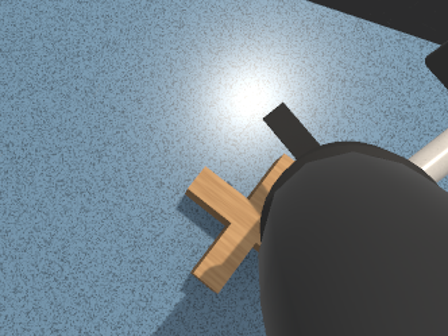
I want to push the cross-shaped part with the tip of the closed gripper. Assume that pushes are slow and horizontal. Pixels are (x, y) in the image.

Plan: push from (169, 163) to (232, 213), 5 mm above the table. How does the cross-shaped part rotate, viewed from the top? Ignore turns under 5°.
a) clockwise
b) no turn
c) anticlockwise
b
